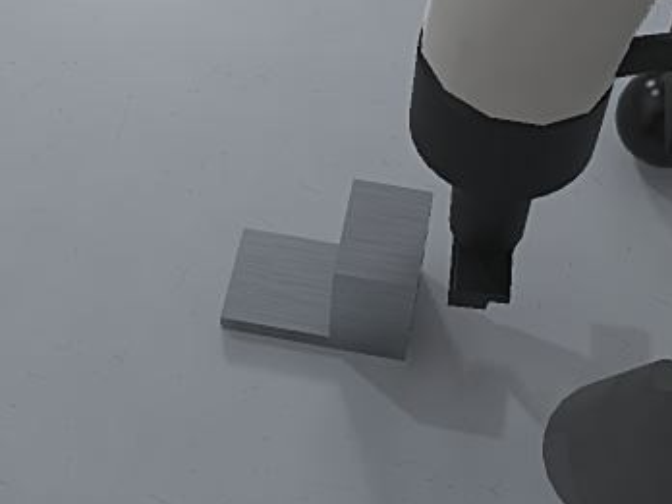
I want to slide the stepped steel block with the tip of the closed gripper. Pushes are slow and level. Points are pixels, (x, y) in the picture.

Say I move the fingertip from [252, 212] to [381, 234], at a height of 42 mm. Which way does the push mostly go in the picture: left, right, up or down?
right

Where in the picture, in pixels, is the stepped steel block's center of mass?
[362, 274]

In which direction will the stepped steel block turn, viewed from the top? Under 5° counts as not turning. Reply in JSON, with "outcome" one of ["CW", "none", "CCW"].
{"outcome": "CW"}
